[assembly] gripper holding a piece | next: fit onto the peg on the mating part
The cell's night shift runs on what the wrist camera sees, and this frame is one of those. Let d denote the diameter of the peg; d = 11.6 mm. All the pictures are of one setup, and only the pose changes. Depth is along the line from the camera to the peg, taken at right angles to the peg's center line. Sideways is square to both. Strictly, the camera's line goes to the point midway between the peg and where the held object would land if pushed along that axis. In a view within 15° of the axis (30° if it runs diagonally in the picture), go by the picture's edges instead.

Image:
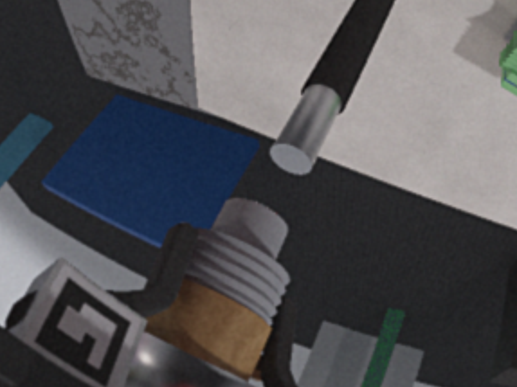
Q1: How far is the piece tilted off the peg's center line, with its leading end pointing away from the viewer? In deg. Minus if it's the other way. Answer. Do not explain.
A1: -1
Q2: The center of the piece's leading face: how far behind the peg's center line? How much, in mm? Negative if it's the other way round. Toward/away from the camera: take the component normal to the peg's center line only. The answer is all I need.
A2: 1.5
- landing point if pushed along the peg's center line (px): [286, 160]

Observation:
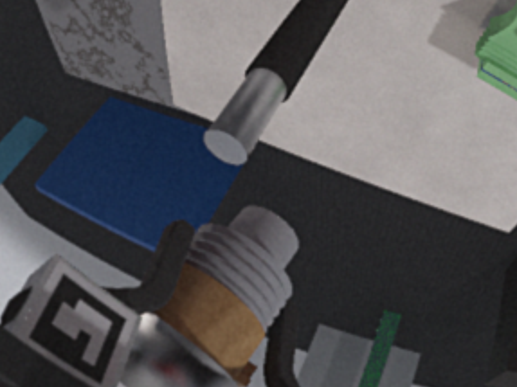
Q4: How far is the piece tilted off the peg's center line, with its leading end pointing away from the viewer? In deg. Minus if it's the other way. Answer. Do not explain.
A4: 4
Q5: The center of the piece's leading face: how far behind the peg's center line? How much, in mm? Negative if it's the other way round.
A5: 8.6
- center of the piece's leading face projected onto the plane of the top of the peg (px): [284, 201]

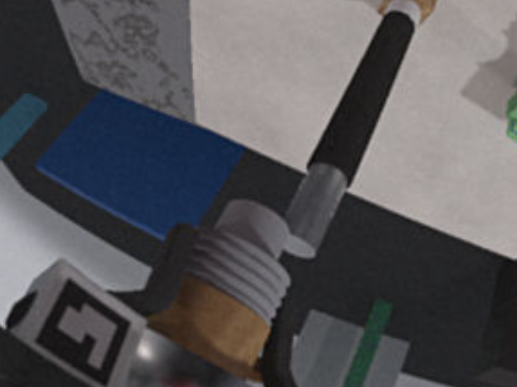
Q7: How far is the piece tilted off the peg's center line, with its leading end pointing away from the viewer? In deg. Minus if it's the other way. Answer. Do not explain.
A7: 2
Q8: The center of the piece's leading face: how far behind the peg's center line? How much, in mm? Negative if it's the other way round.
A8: -7.7
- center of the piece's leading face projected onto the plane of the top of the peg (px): [261, 215]

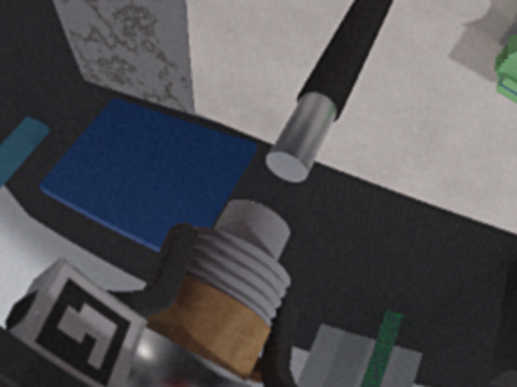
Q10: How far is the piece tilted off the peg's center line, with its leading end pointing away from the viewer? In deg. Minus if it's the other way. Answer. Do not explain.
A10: 0
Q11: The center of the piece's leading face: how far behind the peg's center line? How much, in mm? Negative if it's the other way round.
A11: 0.0
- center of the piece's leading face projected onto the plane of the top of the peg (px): [286, 167]

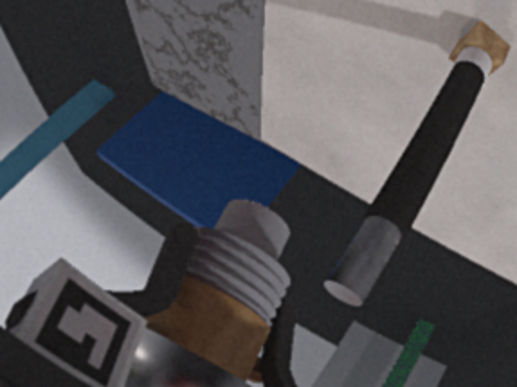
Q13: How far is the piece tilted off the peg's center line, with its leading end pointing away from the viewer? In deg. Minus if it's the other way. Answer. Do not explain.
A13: 4
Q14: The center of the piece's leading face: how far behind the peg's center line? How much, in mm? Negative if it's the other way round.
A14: -15.1
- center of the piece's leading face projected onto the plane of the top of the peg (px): [262, 214]

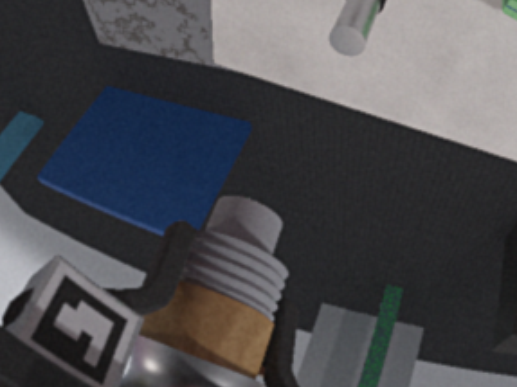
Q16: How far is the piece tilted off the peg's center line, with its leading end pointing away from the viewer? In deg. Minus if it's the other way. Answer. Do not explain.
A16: -1
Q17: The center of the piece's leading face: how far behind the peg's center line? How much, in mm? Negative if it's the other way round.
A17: 9.7
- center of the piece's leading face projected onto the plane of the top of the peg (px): [323, 56]

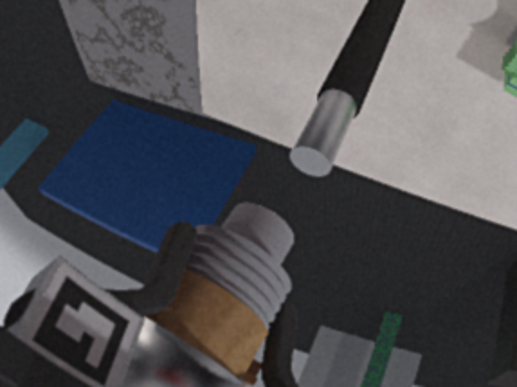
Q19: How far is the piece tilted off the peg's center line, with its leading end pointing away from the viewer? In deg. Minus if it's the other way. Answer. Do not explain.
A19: 3
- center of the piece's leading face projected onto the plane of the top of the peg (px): [298, 158]
